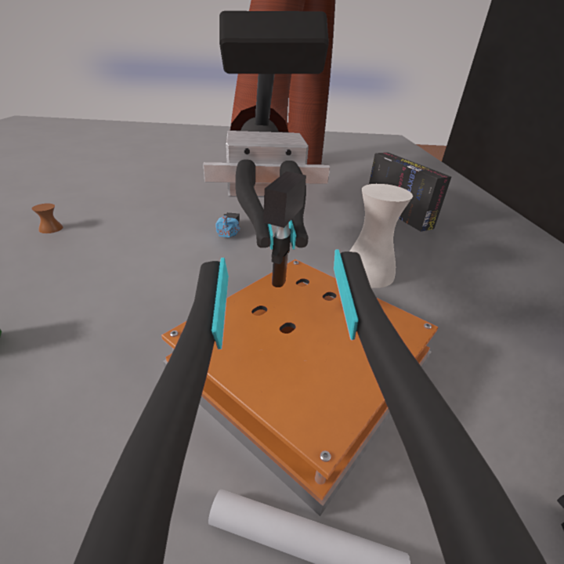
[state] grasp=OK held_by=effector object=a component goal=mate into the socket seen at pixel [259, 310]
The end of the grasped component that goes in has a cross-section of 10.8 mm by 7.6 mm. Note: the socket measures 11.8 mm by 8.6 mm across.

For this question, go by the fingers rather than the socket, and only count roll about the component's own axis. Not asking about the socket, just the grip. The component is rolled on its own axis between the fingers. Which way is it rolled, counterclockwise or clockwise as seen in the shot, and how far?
Clockwise, 28°
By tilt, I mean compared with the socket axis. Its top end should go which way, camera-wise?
Away from the camera.
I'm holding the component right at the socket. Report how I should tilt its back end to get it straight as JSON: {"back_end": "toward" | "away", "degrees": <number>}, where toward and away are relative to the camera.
{"back_end": "away", "degrees": 2}
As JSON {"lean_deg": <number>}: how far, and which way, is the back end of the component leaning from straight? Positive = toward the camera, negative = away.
{"lean_deg": 2}
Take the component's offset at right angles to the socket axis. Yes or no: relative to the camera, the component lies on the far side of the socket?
No
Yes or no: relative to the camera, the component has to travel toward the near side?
No
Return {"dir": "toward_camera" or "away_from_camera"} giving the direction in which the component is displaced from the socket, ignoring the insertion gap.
{"dir": "toward_camera"}
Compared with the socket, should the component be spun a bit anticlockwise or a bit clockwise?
clockwise
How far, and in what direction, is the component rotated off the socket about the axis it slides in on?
19 degrees counterclockwise
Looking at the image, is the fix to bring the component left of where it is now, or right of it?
The fix is to bring it left.
